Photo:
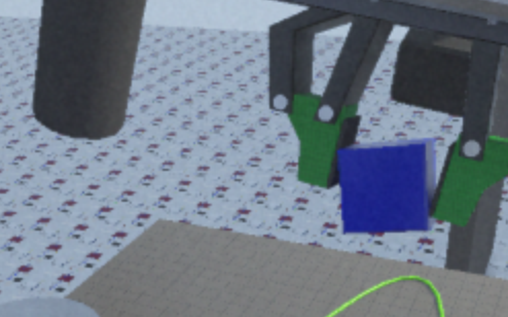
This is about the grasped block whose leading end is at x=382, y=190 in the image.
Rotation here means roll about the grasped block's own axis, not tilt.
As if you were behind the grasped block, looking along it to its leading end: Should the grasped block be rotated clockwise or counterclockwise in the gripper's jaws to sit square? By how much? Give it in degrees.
counterclockwise, 18°
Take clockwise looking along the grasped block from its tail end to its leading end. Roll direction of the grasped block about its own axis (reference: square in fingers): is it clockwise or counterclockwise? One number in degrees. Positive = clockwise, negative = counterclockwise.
18
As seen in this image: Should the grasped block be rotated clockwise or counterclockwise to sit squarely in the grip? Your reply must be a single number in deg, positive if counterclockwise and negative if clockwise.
-18
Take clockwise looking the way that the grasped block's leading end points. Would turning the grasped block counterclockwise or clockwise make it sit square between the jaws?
counterclockwise
